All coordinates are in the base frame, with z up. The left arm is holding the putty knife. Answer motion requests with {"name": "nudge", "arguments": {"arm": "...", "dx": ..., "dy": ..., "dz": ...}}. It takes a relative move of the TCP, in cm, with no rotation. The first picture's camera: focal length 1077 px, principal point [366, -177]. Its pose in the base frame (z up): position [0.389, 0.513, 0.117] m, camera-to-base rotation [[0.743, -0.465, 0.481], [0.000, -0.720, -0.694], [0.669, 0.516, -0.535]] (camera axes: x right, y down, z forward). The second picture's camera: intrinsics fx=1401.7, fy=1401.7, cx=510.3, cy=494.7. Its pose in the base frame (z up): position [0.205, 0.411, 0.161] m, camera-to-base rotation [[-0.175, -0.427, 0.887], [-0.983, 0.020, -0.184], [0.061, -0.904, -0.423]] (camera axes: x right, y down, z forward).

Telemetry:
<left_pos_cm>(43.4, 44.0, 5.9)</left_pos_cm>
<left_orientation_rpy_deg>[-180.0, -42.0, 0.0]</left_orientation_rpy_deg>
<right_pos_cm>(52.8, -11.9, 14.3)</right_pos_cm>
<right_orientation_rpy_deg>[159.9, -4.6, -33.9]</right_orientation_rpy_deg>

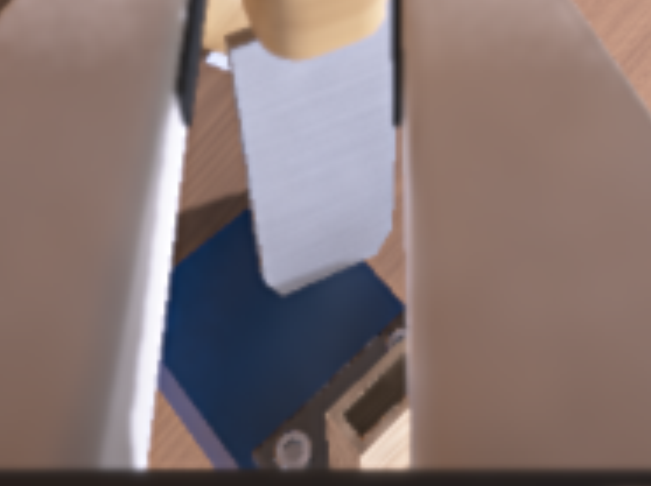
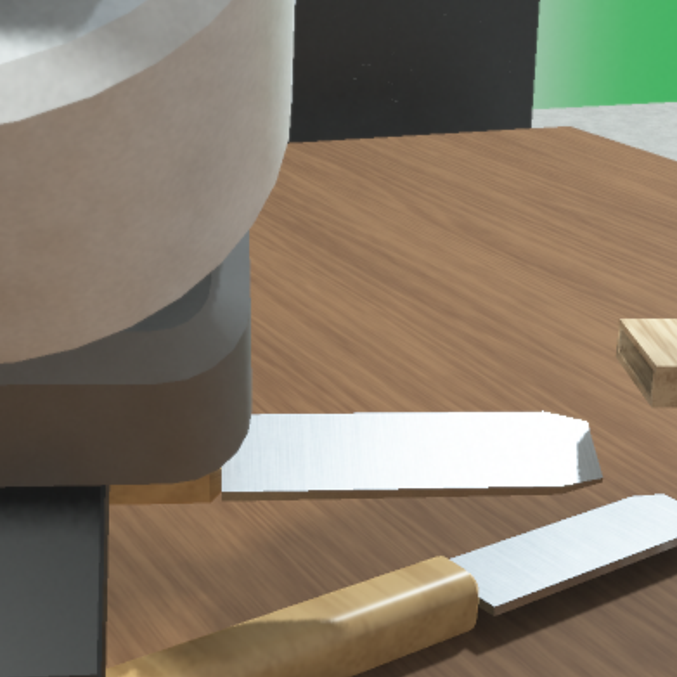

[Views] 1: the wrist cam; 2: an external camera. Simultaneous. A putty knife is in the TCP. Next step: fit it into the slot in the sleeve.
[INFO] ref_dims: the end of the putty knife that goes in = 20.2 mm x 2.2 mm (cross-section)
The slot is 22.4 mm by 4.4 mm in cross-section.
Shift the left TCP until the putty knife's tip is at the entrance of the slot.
{"name": "nudge", "arguments": {"arm": "left", "dx": 0.1, "dy": -0.6, "dz": 1.7}}
